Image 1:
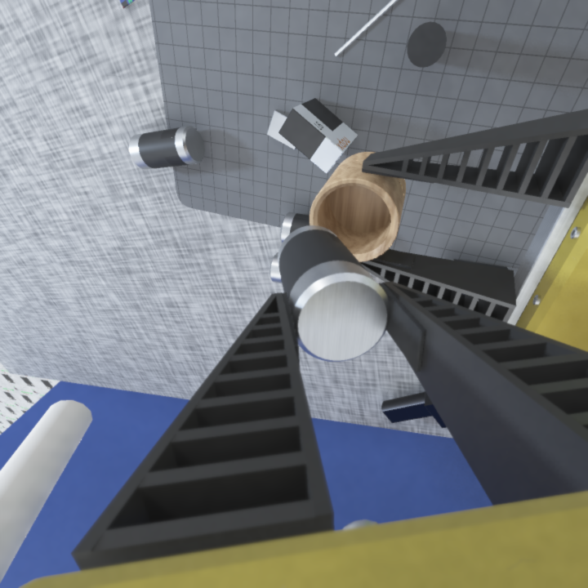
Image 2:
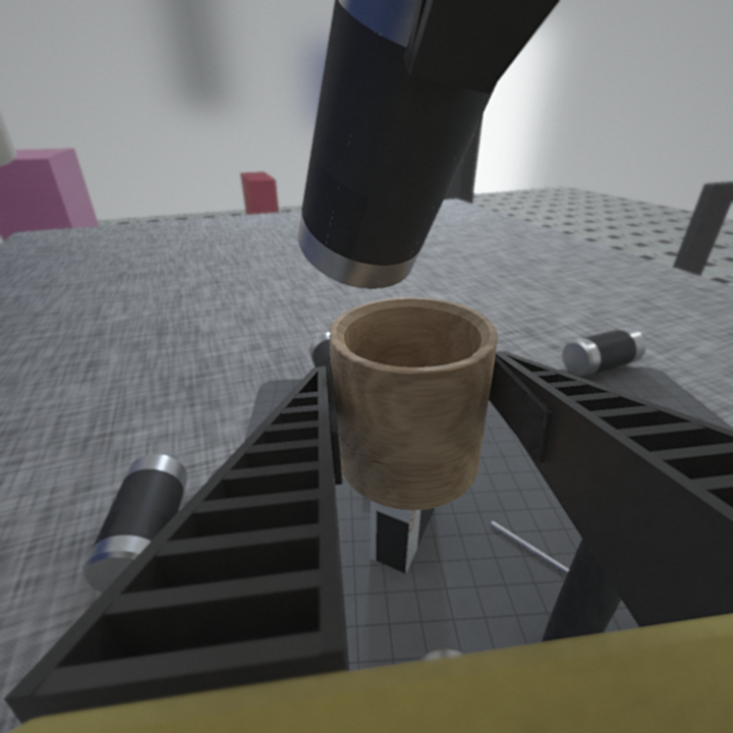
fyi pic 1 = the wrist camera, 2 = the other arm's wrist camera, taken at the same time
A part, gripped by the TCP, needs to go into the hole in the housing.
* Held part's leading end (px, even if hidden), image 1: (310, 257)
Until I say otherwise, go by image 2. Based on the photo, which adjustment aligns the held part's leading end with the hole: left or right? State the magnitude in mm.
15.8 mm right
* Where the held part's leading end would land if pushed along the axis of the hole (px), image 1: (319, 241)
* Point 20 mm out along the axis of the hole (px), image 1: (344, 241)
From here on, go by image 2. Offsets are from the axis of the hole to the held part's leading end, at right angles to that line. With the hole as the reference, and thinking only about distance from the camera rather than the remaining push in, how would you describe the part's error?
Further from the camera than the target
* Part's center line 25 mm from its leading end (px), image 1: (319, 274)
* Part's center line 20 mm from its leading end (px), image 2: (374, 189)
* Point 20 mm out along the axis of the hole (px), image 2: (414, 257)
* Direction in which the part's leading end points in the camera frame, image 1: [-0.11, -0.41, 0.90]
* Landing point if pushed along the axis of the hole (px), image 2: (358, 307)
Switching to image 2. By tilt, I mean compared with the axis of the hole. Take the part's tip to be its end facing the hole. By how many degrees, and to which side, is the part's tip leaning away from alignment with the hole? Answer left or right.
17 degrees, left
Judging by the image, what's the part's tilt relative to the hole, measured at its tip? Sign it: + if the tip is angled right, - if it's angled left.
-17°
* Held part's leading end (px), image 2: (355, 250)
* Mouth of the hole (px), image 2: (412, 328)
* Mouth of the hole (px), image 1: (352, 223)
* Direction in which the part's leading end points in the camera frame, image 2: [-0.26, 0.56, 0.79]
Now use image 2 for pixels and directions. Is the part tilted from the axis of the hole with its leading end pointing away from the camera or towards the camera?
Away
